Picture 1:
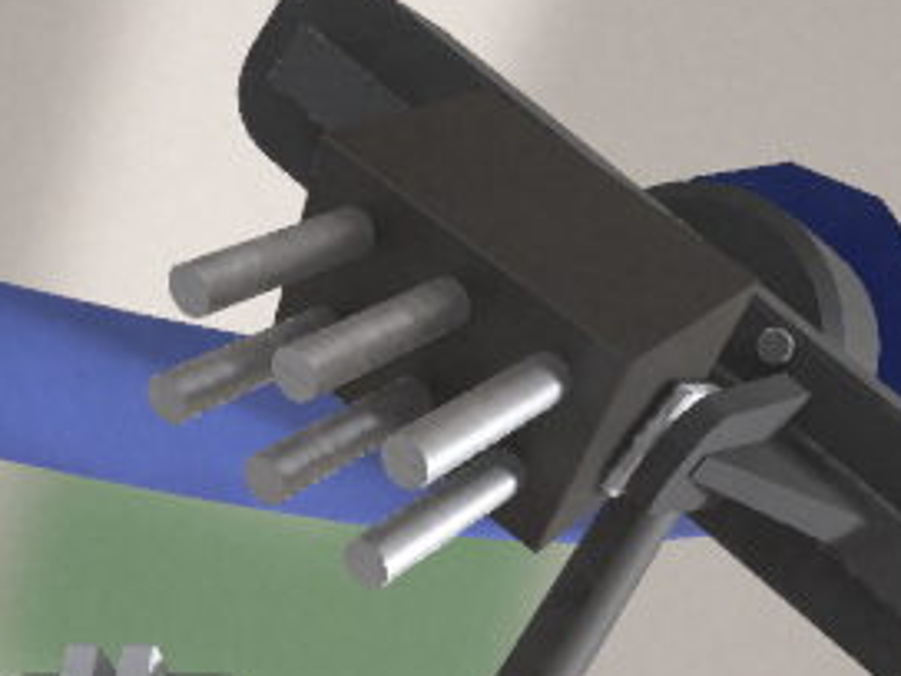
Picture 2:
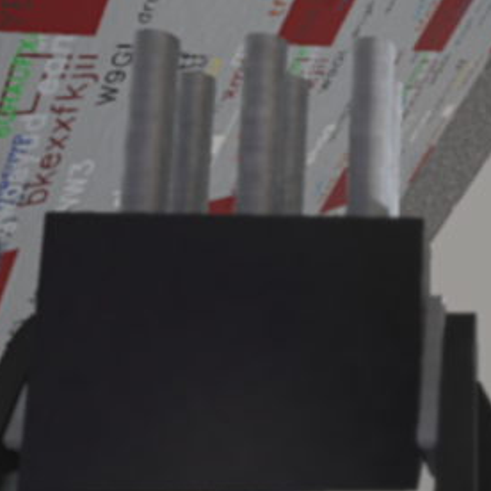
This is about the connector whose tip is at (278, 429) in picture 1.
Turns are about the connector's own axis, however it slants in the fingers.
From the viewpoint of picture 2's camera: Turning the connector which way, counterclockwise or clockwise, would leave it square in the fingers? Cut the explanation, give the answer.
counterclockwise
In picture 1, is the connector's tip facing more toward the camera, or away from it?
toward
